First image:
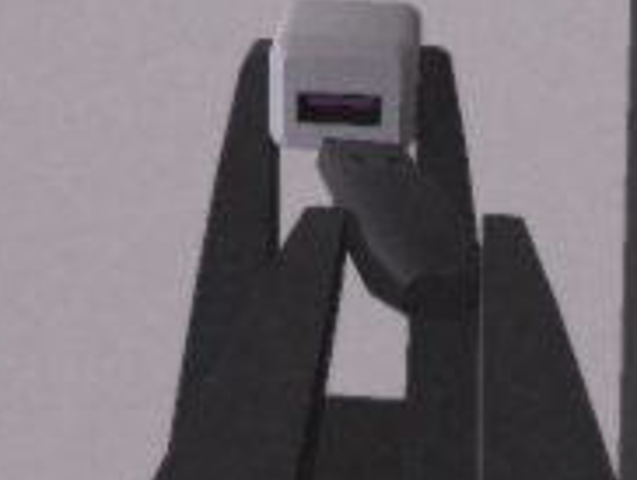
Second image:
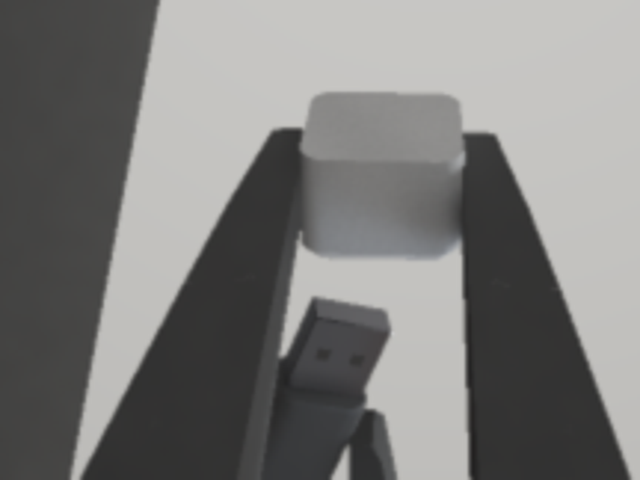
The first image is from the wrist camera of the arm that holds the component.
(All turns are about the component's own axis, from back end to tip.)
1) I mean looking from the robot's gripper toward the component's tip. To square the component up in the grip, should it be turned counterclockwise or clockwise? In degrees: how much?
14° counterclockwise
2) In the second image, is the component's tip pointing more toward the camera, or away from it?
toward
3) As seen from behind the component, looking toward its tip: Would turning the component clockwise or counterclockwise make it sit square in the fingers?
counterclockwise
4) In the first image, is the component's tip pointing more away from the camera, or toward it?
away
